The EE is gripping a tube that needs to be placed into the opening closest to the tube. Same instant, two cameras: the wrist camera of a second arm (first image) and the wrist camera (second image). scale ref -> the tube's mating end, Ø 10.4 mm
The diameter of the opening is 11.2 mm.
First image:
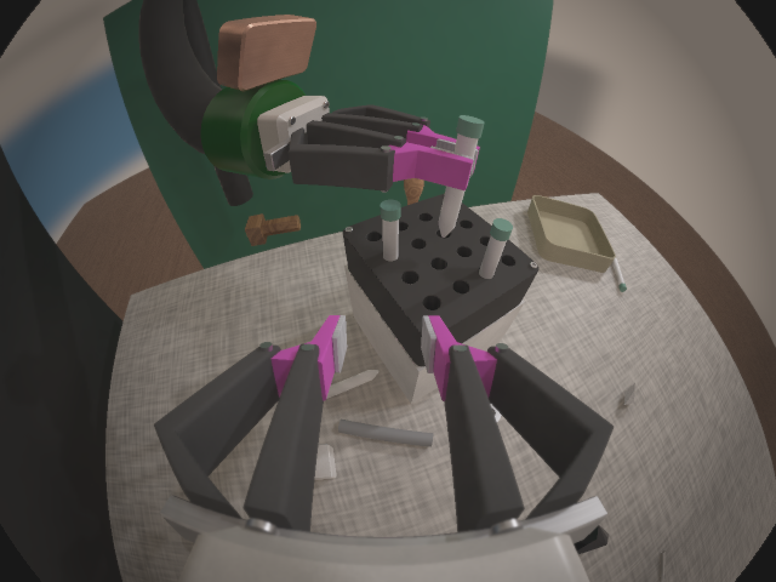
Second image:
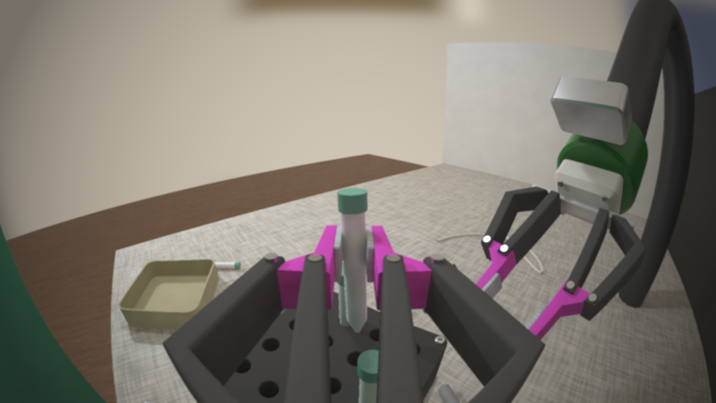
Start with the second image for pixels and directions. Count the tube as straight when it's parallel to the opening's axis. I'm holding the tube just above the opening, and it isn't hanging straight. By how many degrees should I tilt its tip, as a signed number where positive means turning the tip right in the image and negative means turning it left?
-2°

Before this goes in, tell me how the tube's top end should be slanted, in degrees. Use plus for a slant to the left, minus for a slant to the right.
-2°

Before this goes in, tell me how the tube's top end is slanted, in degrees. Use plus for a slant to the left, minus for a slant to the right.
+2°

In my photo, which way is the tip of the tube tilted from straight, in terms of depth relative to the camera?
Toward the camera

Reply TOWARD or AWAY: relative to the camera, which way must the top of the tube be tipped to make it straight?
TOWARD

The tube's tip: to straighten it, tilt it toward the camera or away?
Away, by 4°.
